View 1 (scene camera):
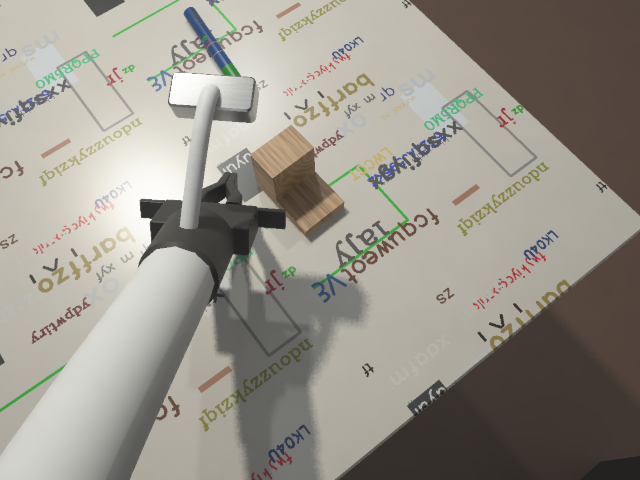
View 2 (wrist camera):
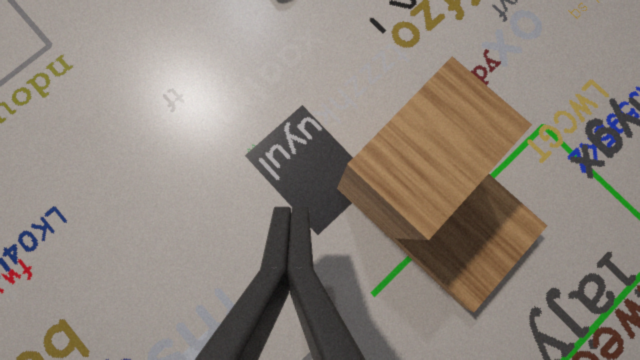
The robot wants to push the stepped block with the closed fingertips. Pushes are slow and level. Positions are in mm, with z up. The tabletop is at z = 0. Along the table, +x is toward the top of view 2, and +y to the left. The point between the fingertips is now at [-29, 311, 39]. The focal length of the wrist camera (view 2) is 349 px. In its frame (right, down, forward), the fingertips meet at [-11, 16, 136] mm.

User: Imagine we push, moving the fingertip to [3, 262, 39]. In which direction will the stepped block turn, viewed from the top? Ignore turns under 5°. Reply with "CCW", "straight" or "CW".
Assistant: CW

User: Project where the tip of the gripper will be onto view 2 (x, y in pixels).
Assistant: [414, 143]

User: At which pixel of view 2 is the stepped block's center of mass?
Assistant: [427, 179]

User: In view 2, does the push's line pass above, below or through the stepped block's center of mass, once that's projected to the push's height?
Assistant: Above it
